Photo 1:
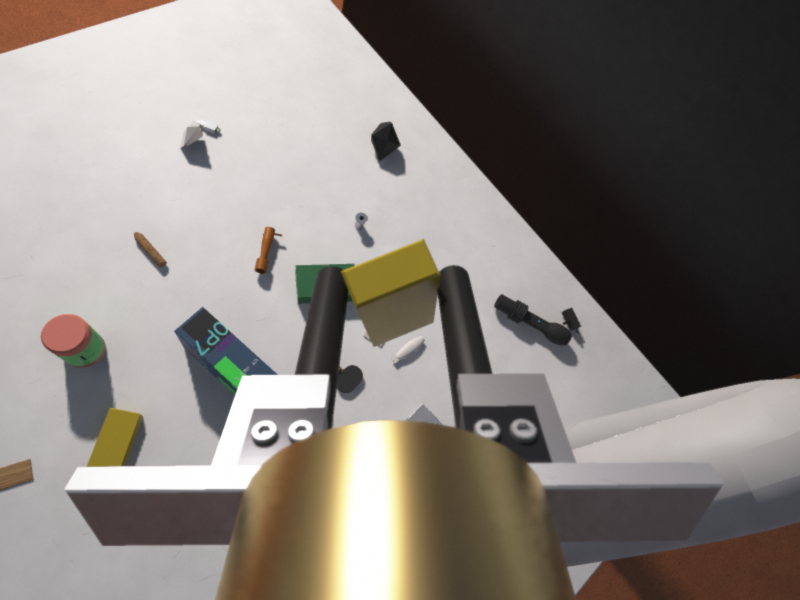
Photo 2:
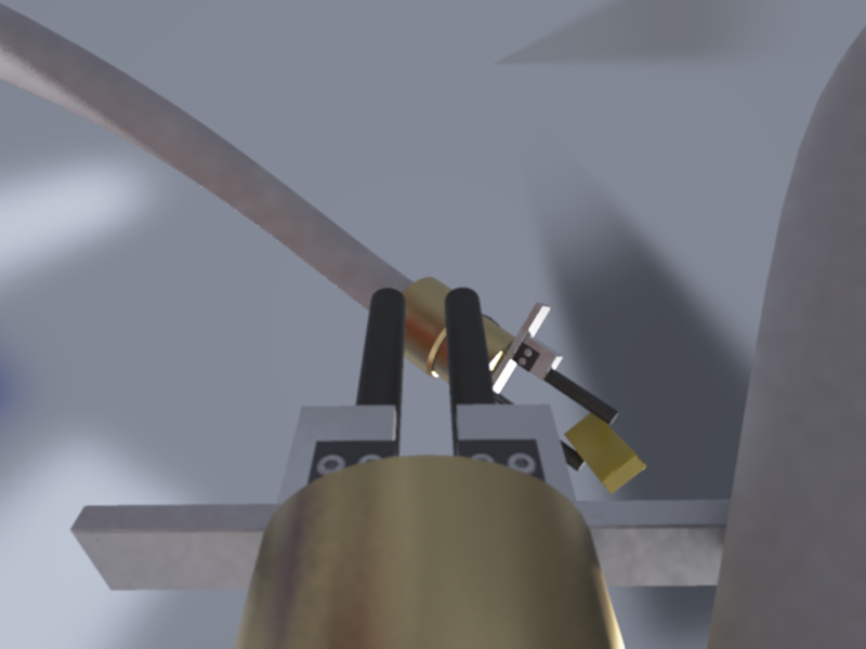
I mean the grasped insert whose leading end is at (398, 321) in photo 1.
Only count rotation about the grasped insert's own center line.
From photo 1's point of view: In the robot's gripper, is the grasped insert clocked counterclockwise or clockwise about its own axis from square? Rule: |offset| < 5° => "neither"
Counterclockwise
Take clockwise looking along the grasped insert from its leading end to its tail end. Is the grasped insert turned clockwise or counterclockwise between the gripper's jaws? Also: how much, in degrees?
22° clockwise
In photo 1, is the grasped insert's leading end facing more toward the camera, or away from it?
Away
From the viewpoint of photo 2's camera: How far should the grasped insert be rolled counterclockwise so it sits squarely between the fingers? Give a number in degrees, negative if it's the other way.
22
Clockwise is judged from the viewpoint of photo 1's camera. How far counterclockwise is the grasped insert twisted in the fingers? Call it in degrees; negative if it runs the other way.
22
